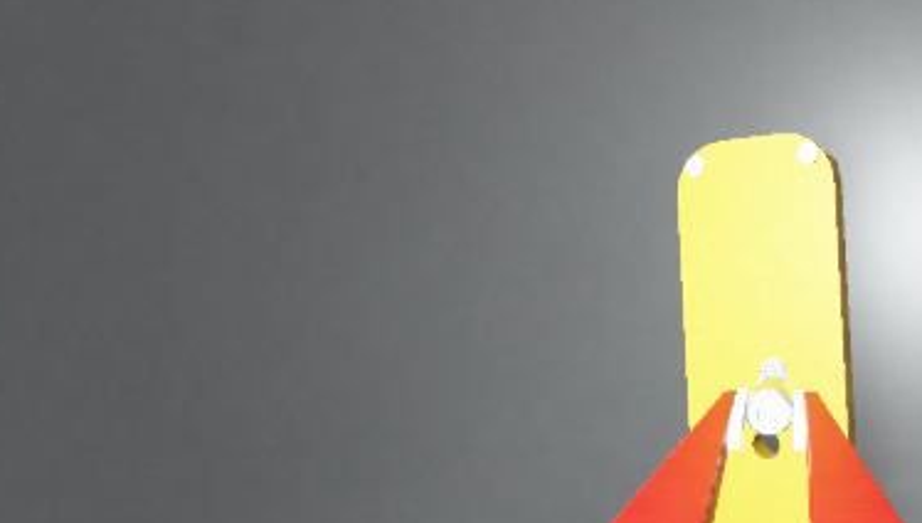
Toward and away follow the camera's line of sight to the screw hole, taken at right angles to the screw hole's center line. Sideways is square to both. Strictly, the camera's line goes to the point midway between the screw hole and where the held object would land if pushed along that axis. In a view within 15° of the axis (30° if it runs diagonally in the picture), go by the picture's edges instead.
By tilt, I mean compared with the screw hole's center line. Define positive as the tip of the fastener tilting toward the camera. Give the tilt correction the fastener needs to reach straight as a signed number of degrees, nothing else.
12
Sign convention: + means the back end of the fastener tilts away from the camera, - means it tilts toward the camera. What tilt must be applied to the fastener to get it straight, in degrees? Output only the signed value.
+12
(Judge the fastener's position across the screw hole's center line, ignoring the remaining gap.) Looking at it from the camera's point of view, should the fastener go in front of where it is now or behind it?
behind
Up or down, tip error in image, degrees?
Up 17°
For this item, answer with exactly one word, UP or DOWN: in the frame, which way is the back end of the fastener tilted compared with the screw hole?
DOWN
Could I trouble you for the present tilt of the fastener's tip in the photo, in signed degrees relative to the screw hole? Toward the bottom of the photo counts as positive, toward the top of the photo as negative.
-17°
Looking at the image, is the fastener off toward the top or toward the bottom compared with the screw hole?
It's off toward the top of the image.
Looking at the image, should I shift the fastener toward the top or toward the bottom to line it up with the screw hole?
Shift it toward the bottom of the image.
